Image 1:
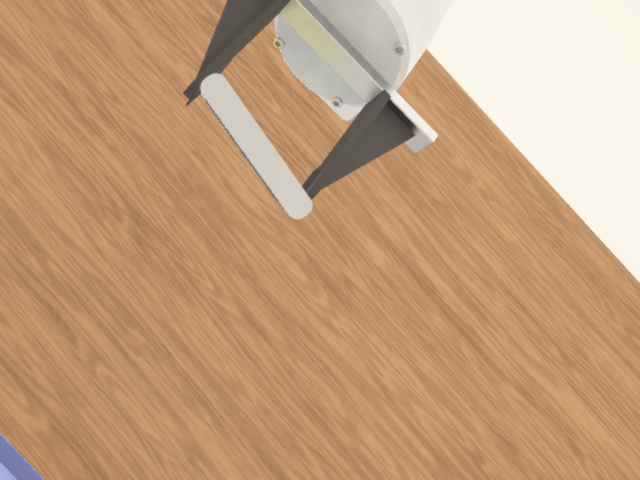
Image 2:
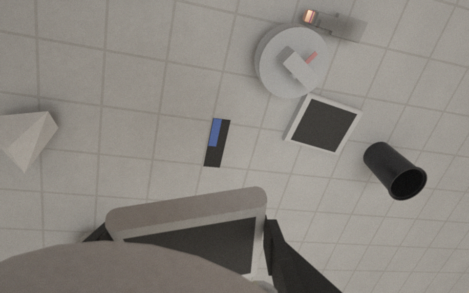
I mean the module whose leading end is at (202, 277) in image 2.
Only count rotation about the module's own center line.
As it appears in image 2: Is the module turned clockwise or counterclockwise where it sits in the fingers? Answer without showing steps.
counterclockwise
